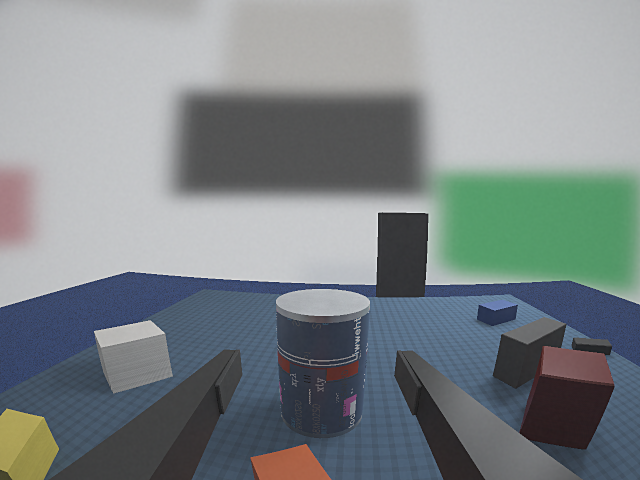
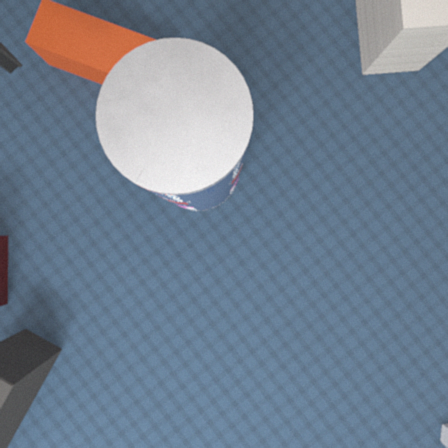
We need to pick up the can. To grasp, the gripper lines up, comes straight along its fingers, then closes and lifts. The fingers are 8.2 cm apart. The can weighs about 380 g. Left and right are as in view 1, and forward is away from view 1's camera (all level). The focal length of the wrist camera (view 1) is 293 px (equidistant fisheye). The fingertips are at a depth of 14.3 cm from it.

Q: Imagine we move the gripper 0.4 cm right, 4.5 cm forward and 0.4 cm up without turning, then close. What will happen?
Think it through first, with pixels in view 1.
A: Open fingertips: (262, 325) and (385, 326)
Their height above the table: 10.3 cm
Way in: clear.
Between the pads: nothing. They close 0.4 cm short of it.
Answer: The fingers miss it, and close on air.

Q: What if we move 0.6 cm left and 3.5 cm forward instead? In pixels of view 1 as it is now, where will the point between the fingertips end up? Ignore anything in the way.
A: (308, 338)

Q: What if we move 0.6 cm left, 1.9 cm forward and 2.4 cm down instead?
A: (308, 383)

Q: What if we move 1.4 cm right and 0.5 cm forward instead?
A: (345, 361)

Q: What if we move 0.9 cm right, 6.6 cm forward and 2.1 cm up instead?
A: (332, 294)
